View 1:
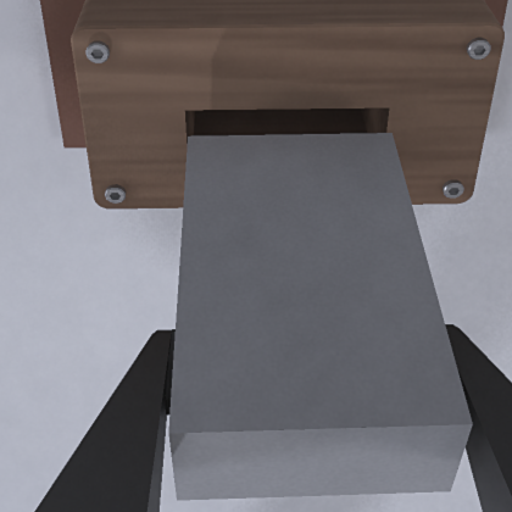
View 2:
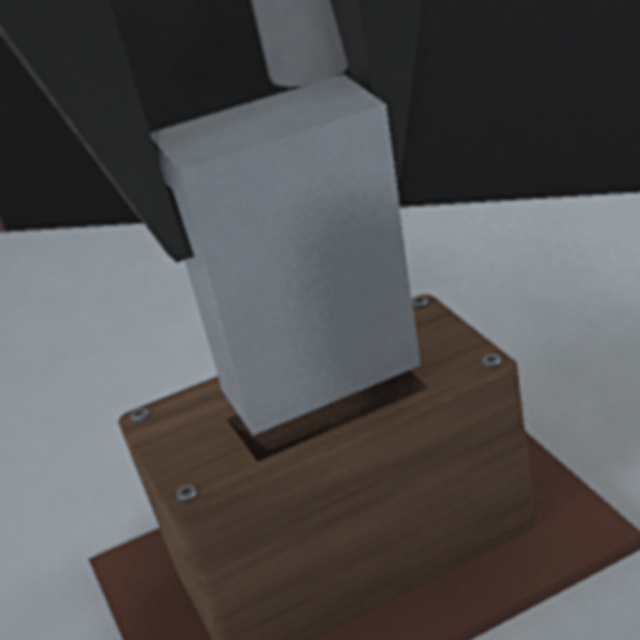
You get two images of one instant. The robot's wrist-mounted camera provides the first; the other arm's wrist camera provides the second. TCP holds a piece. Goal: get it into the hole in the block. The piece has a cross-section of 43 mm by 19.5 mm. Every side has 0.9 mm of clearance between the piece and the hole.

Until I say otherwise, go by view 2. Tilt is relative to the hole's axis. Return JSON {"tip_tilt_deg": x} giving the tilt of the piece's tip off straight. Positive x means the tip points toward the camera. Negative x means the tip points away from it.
{"tip_tilt_deg": -4.3}

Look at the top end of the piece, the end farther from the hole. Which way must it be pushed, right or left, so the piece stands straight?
Left
